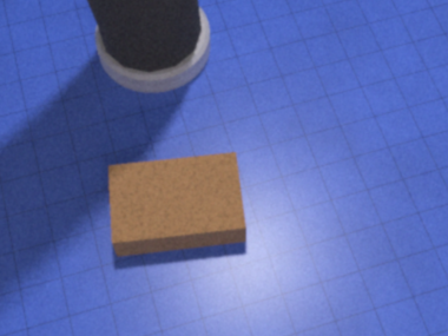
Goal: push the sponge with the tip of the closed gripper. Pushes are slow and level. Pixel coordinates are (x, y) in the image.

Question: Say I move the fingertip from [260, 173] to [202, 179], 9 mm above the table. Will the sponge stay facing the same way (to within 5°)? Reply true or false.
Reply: false

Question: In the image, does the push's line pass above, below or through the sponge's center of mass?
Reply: Above it

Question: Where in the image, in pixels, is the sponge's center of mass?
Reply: [177, 203]

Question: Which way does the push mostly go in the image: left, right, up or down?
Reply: left
